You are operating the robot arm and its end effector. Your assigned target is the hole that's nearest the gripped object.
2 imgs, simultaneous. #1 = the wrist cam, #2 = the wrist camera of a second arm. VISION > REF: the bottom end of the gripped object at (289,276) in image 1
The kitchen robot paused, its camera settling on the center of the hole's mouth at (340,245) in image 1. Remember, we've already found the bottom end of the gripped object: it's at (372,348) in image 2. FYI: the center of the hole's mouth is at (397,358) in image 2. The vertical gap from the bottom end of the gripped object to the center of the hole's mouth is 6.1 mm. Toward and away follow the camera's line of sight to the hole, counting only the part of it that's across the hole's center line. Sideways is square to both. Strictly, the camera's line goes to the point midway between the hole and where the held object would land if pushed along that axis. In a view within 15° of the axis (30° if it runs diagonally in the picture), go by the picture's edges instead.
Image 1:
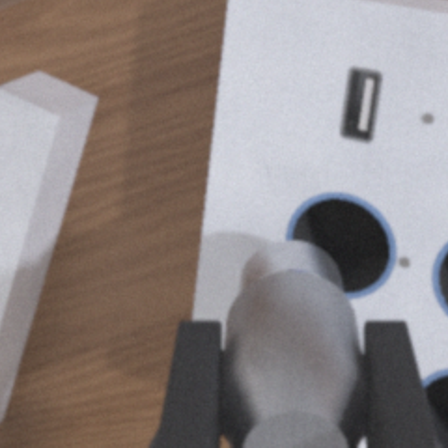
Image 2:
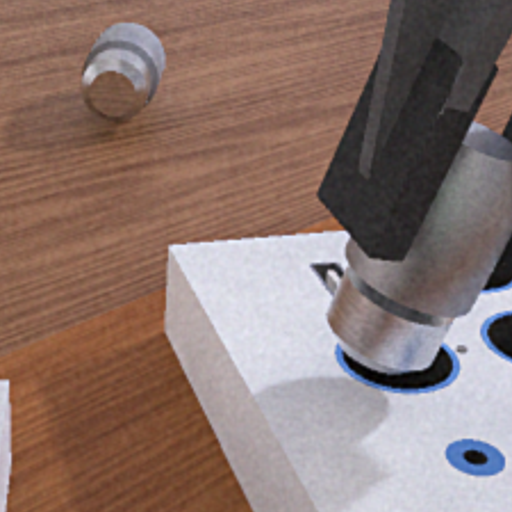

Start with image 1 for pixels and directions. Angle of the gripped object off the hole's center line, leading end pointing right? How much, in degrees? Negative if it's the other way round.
-17
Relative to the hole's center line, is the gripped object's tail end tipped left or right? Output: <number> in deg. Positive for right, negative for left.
17
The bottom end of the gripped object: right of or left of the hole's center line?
left
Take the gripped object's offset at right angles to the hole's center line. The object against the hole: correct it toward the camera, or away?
toward the camera
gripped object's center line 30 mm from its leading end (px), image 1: (293,404)
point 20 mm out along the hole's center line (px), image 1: (317,301)
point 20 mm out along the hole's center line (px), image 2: (413,252)
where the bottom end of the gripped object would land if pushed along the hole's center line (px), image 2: (368,380)
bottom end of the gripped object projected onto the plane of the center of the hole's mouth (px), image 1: (297,261)
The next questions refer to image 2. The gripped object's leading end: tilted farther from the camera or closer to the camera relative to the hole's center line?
closer
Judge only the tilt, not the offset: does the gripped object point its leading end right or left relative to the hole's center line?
left
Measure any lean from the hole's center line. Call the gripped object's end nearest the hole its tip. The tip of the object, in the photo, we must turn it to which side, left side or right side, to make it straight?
right
